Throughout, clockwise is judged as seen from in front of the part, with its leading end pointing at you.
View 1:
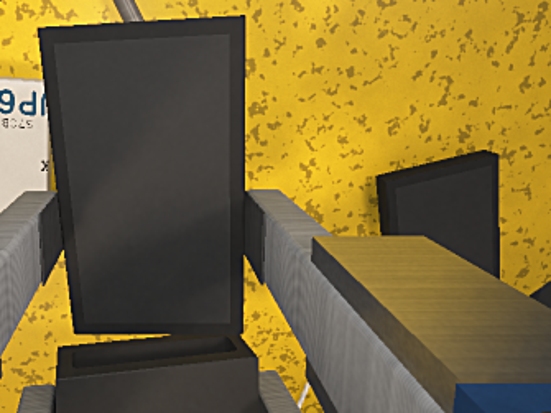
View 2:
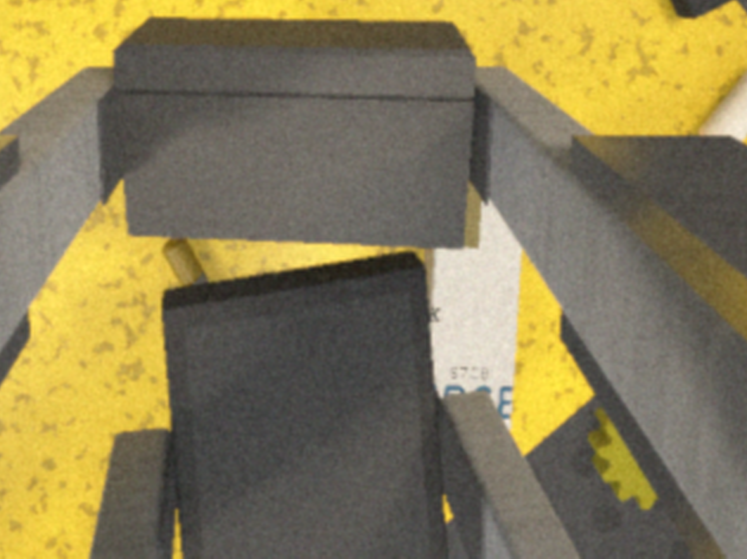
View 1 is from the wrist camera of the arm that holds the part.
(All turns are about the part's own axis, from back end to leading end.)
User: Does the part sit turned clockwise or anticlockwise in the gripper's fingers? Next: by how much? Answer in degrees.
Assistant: 3 degrees anticlockwise
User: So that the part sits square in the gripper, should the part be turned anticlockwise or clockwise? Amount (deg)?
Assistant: 3 degrees clockwise
